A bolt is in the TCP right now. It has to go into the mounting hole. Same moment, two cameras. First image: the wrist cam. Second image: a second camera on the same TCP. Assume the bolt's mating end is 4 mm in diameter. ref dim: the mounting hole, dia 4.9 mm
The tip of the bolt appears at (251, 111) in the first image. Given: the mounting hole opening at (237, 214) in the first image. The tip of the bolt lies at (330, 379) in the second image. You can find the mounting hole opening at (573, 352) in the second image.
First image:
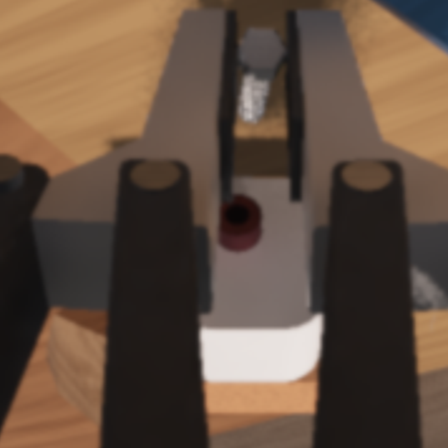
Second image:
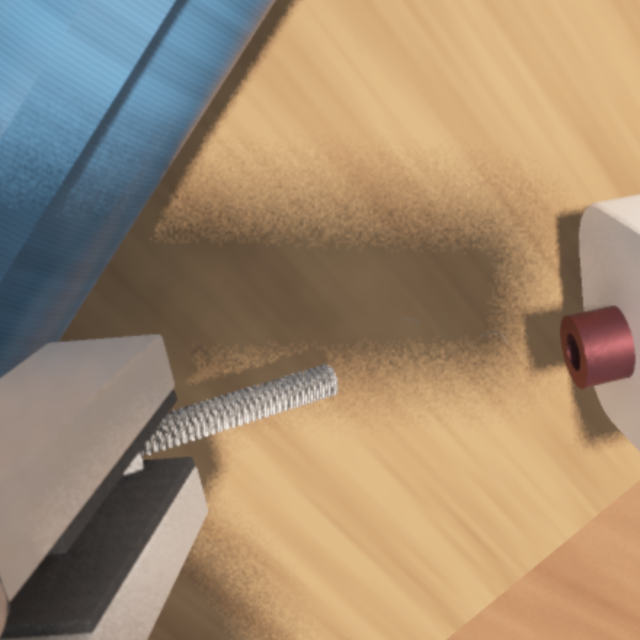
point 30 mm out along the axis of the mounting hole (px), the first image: (233, 118)
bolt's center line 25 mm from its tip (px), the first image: (261, 54)
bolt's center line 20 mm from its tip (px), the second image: (161, 432)
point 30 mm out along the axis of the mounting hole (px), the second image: (335, 406)
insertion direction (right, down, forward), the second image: [0.94, -0.21, 0.27]
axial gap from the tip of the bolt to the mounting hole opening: 29.9 mm
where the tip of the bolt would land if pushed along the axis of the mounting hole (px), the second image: (567, 327)
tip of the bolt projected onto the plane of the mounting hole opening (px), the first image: (252, 207)

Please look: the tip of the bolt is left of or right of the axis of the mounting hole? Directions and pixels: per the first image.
right

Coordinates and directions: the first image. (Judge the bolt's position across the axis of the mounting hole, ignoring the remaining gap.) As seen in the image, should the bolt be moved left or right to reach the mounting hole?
Left

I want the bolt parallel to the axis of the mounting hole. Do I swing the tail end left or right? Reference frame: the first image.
left

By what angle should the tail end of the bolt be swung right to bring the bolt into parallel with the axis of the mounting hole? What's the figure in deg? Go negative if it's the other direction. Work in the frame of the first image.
-2.9

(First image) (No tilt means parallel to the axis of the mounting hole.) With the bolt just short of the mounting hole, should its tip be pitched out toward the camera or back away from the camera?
Out toward the camera

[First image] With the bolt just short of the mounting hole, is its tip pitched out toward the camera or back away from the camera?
Back away from the camera

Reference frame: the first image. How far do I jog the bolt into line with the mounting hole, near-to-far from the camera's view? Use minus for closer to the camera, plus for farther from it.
-1.5 mm

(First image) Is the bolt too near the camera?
No

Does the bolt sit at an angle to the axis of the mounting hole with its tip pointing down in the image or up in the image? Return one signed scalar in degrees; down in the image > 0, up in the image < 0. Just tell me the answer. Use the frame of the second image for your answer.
-4.9

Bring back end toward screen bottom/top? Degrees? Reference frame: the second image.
Toward screen top, 4.9°
